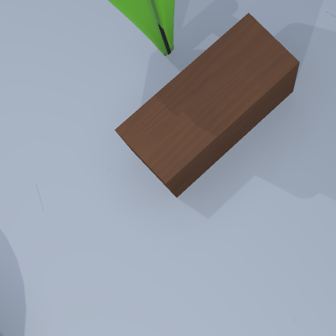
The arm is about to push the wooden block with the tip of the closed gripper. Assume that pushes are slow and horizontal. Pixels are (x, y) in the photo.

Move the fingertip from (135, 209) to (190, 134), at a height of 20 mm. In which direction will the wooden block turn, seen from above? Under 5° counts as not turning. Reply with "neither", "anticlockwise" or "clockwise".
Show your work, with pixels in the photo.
In the photo, it goes mostly up.
The center of mass is at (211, 109).
The push's line passes through the center of mass.
Pushing up, through the center of mass, slides it with almost no turn.
Answer: neither
